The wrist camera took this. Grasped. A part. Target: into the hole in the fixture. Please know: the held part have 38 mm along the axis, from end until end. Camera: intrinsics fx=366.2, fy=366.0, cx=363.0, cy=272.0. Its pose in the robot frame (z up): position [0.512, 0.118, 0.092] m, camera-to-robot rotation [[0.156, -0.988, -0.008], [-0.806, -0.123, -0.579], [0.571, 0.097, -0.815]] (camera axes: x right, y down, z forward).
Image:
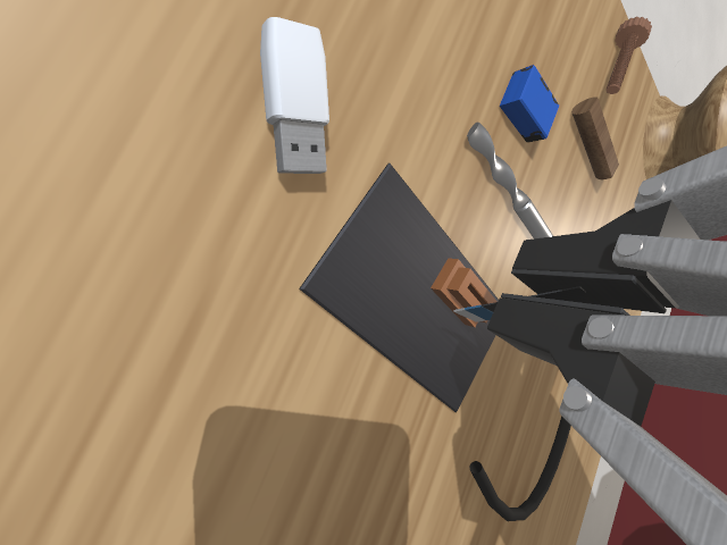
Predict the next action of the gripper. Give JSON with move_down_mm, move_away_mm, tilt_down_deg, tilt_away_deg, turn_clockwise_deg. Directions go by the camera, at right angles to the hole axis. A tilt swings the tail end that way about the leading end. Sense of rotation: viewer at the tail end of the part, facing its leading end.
{"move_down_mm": -7.5, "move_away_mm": 7.6, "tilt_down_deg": 20, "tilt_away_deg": -3, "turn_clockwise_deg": 16}
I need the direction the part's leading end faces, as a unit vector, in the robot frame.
[-0.34, 0.07, -0.94]
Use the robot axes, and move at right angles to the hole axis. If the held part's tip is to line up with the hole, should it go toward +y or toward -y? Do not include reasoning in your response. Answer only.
-y
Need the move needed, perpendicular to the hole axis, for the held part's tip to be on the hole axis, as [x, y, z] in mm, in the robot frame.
[7.0, -8.1, 0.0]
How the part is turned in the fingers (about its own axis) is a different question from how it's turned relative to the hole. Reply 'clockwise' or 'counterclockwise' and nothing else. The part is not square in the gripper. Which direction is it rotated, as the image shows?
counterclockwise
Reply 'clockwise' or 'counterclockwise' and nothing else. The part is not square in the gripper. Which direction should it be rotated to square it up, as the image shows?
clockwise
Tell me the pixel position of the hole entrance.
(478, 296)
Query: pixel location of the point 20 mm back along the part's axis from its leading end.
(523, 306)
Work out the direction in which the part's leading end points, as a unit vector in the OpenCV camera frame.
[-0.64, 0.23, 0.73]
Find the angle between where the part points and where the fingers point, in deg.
21
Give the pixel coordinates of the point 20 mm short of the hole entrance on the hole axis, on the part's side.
(533, 306)
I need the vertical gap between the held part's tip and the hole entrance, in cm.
0.2
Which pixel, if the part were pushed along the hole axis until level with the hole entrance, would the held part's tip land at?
(460, 315)
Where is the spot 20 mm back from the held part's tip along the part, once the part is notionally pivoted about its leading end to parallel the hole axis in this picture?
(520, 329)
